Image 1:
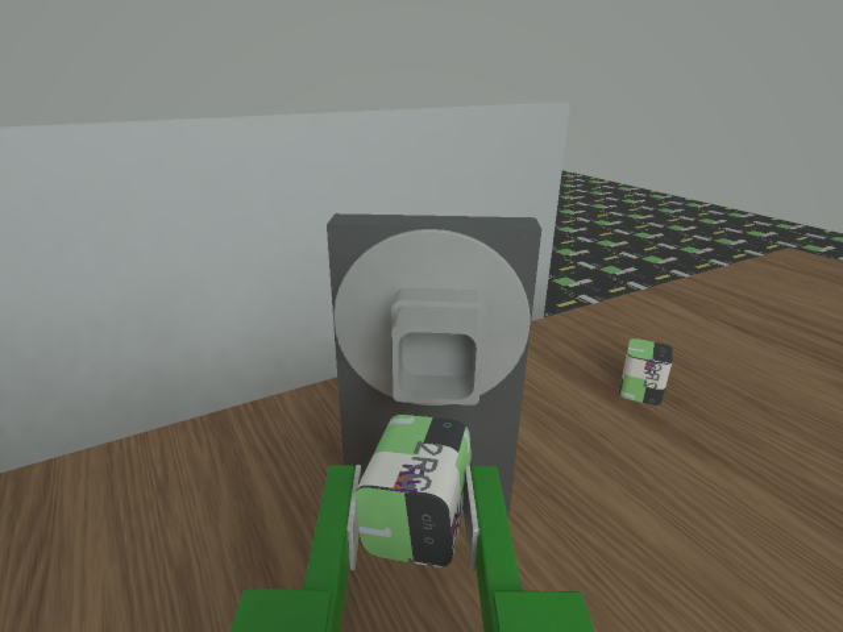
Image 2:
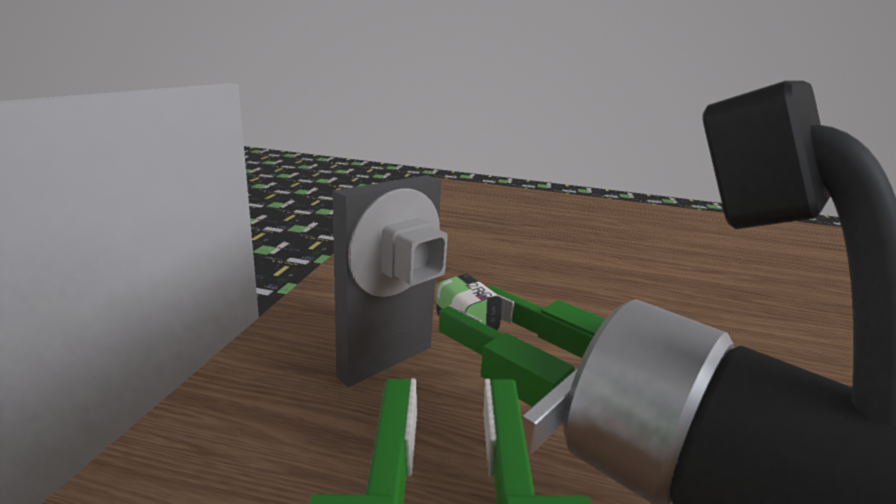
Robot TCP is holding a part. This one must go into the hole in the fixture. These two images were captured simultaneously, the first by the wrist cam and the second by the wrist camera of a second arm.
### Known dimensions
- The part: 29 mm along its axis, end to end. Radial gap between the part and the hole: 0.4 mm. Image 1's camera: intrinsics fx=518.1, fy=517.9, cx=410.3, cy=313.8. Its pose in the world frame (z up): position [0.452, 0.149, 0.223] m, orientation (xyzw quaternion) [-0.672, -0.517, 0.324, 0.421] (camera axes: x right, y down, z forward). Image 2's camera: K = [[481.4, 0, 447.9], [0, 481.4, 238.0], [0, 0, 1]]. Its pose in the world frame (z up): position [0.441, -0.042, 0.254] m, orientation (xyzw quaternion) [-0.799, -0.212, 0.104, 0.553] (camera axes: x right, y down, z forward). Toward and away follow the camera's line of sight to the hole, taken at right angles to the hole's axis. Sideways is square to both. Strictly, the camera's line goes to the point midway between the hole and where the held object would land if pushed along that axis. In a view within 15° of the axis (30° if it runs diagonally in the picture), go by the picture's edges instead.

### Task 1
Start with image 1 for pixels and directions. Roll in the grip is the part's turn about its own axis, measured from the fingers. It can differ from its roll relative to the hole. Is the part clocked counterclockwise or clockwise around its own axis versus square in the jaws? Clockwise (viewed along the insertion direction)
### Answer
Counterclockwise
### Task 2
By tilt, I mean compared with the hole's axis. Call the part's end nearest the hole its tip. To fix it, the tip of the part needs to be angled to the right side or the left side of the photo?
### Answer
It needs to be angled to the left side.
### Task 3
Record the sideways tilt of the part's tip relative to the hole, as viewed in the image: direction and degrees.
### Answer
Right, 11°
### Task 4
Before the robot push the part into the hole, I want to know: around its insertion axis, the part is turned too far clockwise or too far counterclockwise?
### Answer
Too far counterclockwise
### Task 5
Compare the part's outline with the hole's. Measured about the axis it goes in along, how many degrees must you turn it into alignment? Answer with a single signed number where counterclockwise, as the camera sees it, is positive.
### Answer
-5 degrees
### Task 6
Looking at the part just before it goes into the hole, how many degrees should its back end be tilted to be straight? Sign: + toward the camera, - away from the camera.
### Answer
+2°
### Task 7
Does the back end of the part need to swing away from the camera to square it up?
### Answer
No
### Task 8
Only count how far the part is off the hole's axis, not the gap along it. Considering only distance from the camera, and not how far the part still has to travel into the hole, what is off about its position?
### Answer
It is too far from the camera
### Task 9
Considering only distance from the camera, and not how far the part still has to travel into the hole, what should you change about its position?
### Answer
Move it closer to the camera
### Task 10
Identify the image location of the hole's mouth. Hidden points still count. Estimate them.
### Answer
(436, 366)
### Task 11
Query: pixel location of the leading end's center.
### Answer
(430, 449)
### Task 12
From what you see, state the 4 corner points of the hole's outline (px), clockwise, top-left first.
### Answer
(398, 331), (477, 334), (473, 400), (398, 397)
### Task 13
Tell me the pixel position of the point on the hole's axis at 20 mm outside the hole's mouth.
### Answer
(434, 403)
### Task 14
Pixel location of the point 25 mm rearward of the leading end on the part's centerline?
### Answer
(407, 515)
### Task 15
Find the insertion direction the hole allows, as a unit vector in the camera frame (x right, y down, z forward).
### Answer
[0.08, -0.44, 0.90]
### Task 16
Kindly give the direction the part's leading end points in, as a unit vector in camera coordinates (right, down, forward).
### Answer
[0.27, -0.44, 0.86]
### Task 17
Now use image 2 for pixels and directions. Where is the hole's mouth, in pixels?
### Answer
(429, 259)
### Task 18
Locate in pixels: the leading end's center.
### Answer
(454, 295)
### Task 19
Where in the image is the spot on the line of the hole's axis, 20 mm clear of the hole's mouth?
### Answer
(452, 270)
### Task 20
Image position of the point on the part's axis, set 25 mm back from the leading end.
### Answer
(479, 315)
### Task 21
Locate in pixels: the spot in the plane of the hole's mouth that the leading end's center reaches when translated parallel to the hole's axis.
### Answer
(427, 280)
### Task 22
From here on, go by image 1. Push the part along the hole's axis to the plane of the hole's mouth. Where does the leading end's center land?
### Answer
(433, 402)
